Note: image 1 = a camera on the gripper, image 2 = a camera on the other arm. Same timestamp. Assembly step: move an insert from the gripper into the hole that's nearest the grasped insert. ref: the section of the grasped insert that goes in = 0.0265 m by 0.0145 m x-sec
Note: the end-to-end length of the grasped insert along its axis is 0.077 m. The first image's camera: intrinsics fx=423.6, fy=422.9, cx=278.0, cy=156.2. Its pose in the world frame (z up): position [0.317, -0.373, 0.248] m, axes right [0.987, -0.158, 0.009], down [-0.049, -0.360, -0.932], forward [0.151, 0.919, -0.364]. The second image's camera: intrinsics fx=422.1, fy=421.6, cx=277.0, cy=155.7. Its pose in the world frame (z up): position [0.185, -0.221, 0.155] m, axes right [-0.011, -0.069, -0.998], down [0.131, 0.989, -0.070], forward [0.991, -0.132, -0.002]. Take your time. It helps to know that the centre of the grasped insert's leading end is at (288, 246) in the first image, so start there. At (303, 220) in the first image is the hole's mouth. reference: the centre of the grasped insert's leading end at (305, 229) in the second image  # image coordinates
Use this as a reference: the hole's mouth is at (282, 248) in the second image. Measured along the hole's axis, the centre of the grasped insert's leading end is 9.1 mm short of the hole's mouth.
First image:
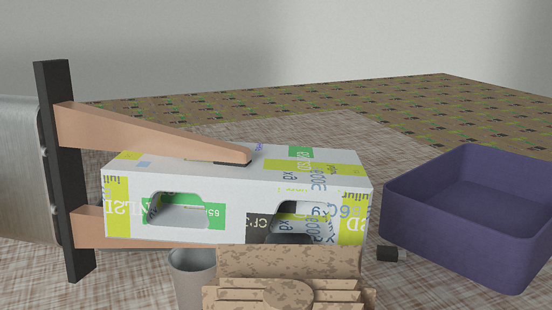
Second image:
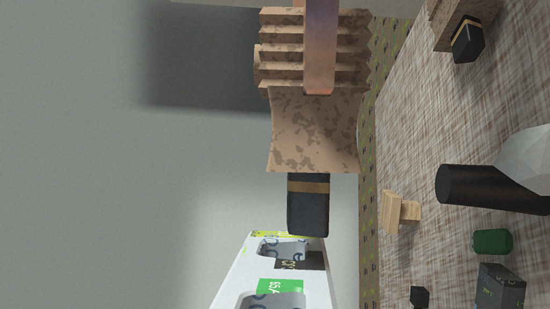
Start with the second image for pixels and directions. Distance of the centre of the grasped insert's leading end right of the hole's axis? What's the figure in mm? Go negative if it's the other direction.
8.9

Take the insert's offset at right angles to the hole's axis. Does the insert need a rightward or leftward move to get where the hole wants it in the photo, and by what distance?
Leftward, 8.9 mm

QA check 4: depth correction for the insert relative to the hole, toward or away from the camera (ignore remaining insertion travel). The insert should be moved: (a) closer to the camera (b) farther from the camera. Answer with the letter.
b

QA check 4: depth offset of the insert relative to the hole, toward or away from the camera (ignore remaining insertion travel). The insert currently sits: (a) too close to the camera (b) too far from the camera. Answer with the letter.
a

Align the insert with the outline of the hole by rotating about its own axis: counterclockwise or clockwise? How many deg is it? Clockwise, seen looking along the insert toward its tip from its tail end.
4 degrees clockwise

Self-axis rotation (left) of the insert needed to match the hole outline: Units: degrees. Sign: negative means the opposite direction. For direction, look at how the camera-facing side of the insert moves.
4
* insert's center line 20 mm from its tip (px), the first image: (288, 272)
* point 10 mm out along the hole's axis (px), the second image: (283, 223)
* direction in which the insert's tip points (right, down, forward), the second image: [-0.02, 1.00, 0.05]
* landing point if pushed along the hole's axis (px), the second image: (305, 253)
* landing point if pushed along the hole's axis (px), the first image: (288, 236)

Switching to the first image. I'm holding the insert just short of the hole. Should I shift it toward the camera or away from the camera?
I should shift it toward the camera.
